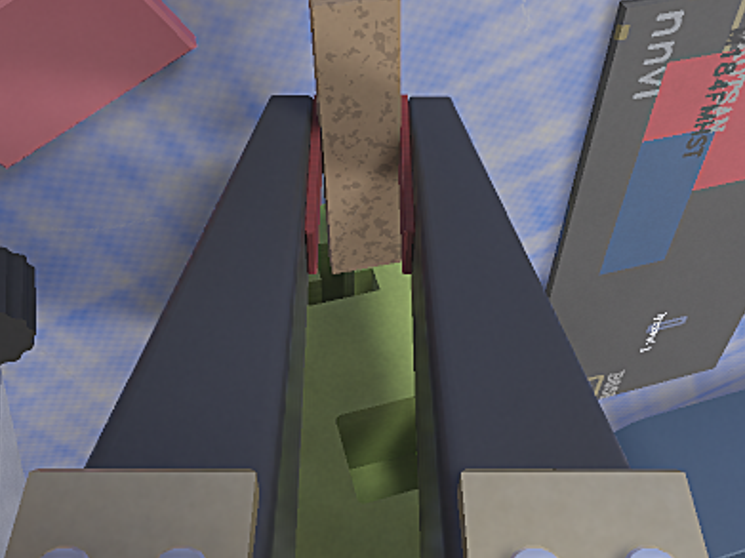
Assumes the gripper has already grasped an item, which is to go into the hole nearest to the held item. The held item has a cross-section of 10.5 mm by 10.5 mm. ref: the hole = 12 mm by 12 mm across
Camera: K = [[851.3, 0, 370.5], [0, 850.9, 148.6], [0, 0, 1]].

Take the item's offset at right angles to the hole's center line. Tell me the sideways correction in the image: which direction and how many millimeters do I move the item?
Left, 4 mm
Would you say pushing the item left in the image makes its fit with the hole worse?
No
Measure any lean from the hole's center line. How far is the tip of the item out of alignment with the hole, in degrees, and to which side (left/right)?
2 degrees, right
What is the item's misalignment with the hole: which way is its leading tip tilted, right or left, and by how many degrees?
Right, 2 degrees
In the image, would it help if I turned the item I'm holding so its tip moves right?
No
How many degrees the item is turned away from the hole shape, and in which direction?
4° clockwise
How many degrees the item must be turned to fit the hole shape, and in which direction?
4° counterclockwise
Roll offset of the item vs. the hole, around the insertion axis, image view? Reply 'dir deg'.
cw 4
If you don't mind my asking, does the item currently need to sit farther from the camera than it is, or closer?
farther
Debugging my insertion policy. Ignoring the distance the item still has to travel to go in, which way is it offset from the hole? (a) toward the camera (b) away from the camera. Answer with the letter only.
a
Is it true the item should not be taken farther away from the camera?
No
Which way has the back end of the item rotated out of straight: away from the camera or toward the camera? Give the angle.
Away from the camera, 6°
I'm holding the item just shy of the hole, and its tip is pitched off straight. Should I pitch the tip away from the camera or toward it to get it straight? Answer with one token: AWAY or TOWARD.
AWAY
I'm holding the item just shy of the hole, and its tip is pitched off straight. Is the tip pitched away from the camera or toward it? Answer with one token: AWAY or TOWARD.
TOWARD
